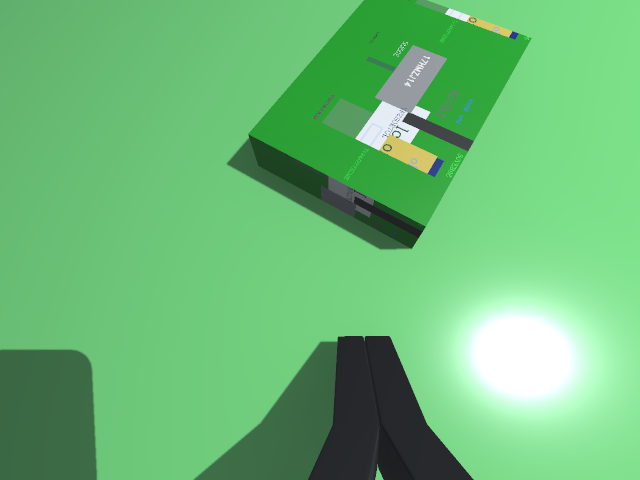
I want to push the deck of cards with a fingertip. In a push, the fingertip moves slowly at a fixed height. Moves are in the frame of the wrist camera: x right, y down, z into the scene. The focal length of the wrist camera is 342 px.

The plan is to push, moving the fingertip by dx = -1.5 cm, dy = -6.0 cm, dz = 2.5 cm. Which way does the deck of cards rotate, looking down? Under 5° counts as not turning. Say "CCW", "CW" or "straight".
CW

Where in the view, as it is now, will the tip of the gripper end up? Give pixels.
[313, 161]

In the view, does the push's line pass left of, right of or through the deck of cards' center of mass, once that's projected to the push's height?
Left of it

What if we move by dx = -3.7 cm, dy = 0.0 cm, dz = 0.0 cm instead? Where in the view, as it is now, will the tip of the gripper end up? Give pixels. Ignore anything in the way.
[231, 355]

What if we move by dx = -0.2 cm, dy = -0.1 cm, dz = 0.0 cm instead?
[355, 350]
